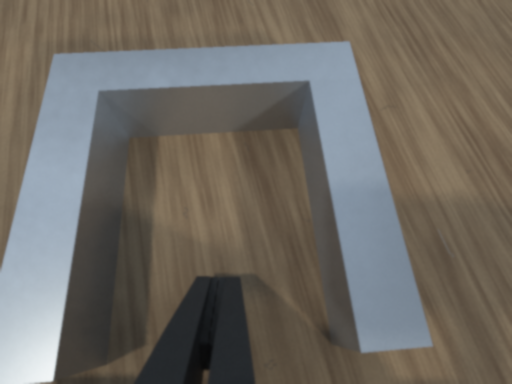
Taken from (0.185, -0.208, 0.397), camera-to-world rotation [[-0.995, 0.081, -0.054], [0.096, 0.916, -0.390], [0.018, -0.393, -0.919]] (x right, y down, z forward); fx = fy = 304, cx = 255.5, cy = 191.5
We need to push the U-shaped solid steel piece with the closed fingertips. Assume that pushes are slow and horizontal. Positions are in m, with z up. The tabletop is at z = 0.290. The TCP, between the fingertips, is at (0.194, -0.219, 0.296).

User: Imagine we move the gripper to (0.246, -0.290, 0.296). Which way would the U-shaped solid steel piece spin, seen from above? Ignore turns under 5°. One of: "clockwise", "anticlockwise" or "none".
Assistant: clockwise
